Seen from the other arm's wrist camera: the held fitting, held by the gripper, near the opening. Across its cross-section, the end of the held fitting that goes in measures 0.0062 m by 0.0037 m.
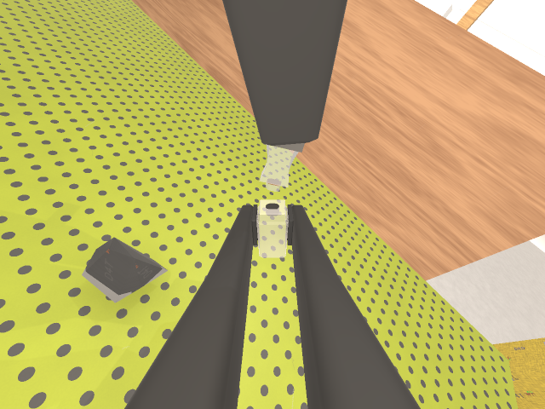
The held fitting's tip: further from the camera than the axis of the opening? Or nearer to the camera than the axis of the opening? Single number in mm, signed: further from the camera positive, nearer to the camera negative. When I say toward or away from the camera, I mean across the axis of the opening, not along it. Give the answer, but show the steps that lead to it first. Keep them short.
Tip at [272, 188], opening at [272, 206]
Gap along the axis ≈ 14.1 mm
Pushed straight in, it lands at [272, 211]
Its miss has a component of 4.8 px nearer to the camera
Scale that way ≈ 1.42 px/mm
Offset = 4.8 / 1.42 = 3.4 mm
Answer: -3.4
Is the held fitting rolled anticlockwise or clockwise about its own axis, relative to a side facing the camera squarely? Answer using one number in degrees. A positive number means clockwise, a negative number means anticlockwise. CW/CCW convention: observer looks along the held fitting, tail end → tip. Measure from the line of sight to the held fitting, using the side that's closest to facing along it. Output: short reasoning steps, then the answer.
Across its tip, its midline runs from [265, 187] to [279, 190]
Square to the camera, that would run from [265, 186] to [279, 190]
So it's rolled about 2° anticlockwise
Answer: -2
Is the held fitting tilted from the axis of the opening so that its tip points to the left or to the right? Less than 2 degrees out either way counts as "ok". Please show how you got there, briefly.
Tip at [272, 188]
10 mm back along its center line: [277, 169]
If it were straight, that would be at [272, 169]
The difference has a component of 4.7 px to the right
At about 2.43 px/mm, that's 4.7 / 2.43 = 1.9 mm
Its tail end leans asin(1.9 / 10) = 11° that way, so its tip points to the left
Answer: left
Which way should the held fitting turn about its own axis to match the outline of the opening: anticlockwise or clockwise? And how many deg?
6 degrees anticlockwise
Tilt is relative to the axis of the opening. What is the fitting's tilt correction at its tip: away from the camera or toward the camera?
The tip needs 3° away from the camera.
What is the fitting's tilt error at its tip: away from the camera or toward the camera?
The tip is off by 3° toward the camera.
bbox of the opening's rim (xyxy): [265, 203, 279, 209]
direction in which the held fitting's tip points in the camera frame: [-0.19, 0.75, 0.63]
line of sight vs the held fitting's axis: 55 degrees
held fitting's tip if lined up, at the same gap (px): [272, 183]
